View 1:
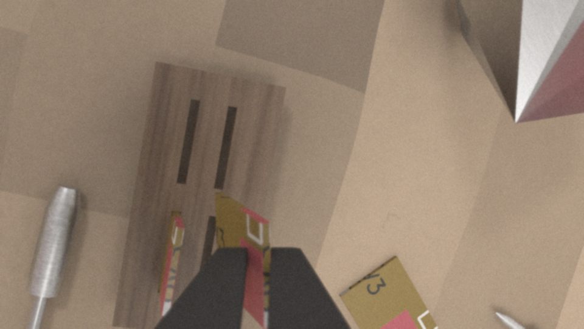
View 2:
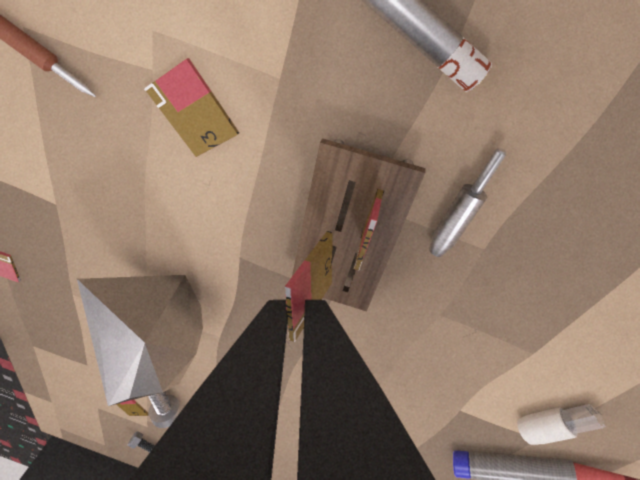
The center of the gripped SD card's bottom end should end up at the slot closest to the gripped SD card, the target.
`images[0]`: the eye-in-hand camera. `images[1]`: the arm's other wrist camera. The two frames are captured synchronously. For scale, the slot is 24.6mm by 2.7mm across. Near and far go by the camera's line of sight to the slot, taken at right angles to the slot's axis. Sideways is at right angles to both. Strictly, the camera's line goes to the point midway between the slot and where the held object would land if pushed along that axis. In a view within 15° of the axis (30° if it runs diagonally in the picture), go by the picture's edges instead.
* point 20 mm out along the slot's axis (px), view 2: (334, 238)
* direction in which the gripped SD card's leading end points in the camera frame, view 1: [-0.43, -0.15, 0.89]
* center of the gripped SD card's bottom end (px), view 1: (220, 236)
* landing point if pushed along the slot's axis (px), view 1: (211, 221)
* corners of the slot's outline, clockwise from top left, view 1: (208, 215), (218, 216), (204, 297), (194, 296)
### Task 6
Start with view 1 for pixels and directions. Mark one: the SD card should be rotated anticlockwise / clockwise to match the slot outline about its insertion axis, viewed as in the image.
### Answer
clockwise
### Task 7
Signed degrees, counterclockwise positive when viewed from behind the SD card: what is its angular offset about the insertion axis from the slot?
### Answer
+12.7
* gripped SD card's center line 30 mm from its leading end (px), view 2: (292, 311)
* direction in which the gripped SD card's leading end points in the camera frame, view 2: [0.41, -0.53, 0.74]
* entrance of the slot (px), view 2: (344, 207)
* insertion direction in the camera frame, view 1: [-0.25, -0.12, 0.96]
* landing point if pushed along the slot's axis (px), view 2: (339, 228)
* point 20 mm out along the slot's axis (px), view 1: (214, 277)
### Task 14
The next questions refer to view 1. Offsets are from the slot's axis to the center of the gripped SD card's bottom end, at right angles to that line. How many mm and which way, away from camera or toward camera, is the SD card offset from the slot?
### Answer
9.1 mm toward the camera.
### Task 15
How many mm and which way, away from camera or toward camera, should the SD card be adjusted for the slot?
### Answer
9.1 mm away from the camera.
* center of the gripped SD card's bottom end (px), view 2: (329, 257)
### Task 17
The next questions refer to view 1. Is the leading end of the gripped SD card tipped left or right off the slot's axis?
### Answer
left
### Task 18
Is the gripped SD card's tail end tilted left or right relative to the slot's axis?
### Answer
right
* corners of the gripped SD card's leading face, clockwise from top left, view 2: (327, 230), (332, 231), (332, 282), (327, 281)
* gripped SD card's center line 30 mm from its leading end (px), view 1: (263, 273)
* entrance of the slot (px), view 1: (206, 256)
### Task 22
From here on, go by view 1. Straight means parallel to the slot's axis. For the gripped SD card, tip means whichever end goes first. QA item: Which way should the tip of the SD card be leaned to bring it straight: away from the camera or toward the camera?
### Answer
The tip should be leaned 6.7° away from the camera.
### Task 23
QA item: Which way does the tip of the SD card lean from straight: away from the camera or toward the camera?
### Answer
The tip leans 6.7° toward the camera.
